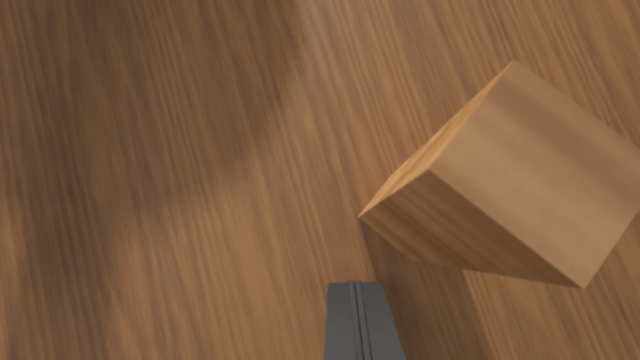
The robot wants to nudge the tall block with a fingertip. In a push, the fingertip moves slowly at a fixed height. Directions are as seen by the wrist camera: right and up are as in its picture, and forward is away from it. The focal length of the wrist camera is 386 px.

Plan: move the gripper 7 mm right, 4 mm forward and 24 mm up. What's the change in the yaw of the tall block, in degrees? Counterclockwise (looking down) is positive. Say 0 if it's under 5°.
-30

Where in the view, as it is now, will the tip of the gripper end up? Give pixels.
(377, 209)

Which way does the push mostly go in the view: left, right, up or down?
up

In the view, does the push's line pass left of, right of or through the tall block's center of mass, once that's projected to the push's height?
Left of it

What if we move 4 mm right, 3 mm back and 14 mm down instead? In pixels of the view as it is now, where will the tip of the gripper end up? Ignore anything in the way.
(368, 347)
